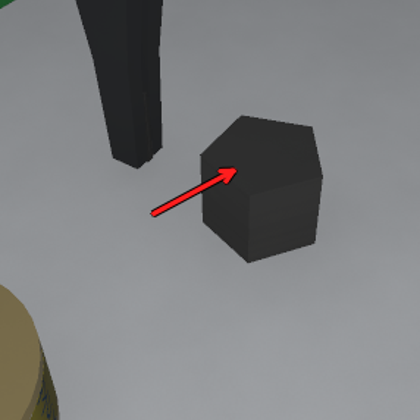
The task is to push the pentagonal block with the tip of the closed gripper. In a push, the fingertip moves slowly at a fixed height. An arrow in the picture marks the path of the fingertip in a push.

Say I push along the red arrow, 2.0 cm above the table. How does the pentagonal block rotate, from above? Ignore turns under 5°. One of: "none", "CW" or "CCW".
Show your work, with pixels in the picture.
The push goes from (153, 213) to (233, 170).
In the picture, it goes mostly right.
The center of mass is at (263, 187).
The push's line passes above the center of mass.
Pushing right, above the center of mass, turns it clockwise.
Answer: CW
